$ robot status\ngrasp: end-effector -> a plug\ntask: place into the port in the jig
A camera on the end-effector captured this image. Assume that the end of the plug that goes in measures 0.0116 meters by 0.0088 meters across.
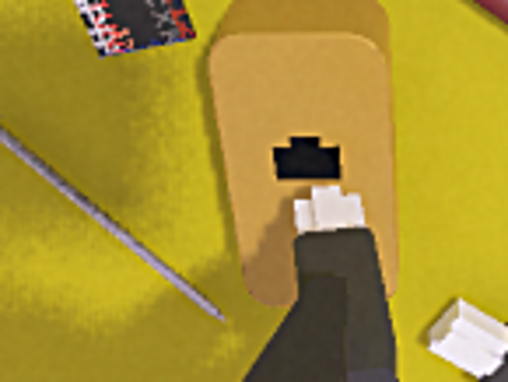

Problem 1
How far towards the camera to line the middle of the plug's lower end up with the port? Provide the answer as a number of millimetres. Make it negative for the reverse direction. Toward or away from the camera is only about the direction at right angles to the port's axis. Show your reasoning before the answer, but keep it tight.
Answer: Leading end at (328, 211), port at (307, 163)
Gap along the axis ≈ 11.1 mm
Pushed straight in, it lands at (332, 179)
Its miss has a component of 10.8 px further from the camera
Scale that way ≈ 4.54 px/mm
Offset = 10.8 / 4.54 = 2.4 mm
So: +2.4
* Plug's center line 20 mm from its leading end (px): (338, 279)
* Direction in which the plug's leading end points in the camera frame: [-0.21, -0.64, 0.74]
